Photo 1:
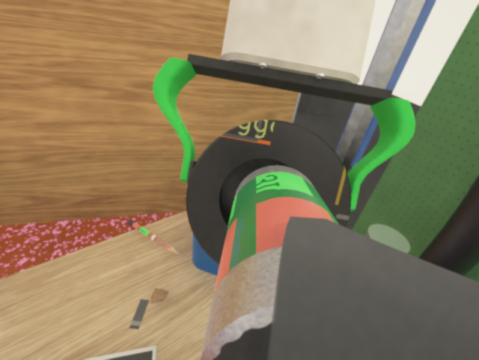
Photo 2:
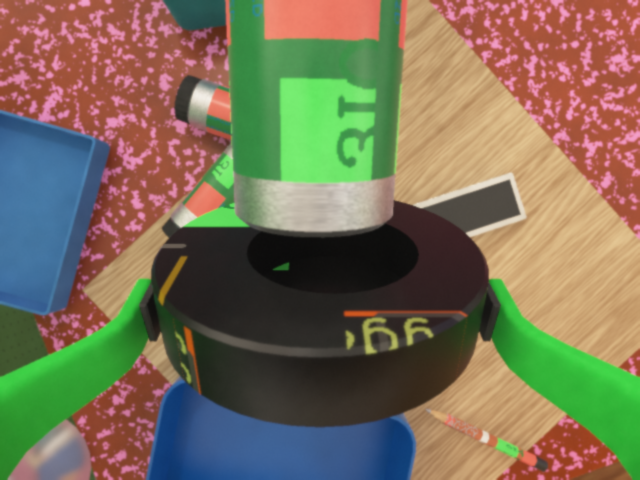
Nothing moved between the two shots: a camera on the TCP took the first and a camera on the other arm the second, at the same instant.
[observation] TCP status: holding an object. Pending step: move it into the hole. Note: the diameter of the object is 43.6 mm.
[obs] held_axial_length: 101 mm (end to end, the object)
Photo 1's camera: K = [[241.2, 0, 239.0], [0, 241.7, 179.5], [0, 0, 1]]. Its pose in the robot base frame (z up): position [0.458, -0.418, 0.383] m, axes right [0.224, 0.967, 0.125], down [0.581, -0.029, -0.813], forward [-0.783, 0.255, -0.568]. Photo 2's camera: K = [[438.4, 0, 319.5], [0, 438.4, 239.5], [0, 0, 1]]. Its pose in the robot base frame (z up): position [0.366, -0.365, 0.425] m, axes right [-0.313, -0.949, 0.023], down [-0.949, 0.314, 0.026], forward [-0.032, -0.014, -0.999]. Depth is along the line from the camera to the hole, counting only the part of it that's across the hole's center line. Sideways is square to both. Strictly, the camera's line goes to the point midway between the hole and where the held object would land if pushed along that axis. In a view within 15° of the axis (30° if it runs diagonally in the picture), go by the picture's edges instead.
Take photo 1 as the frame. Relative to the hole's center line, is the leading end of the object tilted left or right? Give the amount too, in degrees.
Right, 5 degrees

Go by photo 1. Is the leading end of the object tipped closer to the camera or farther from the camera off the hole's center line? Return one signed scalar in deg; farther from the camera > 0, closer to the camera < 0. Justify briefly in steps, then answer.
If it were straight, the object would be seen about 17° from end-on
It's seen about 24° from end-on
Its back end leans 24 - 17 = 7° farther from the camera, so its leading end points closer to the camera
Final answer: -7
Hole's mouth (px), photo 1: (262, 201)
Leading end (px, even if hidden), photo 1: (274, 204)
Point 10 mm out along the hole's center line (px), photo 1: (263, 206)
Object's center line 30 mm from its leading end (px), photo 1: (280, 233)
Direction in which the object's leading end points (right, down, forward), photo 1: [0.06, -0.32, 0.95]
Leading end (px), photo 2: (313, 216)
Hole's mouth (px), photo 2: (332, 247)
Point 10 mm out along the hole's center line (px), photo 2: (332, 216)
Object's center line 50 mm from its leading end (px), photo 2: (316, 20)
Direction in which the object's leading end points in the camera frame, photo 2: [-0.02, 0.95, 0.30]
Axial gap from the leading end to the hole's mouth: 10.9 mm
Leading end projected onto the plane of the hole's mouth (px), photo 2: (314, 251)
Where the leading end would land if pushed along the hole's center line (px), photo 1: (272, 198)
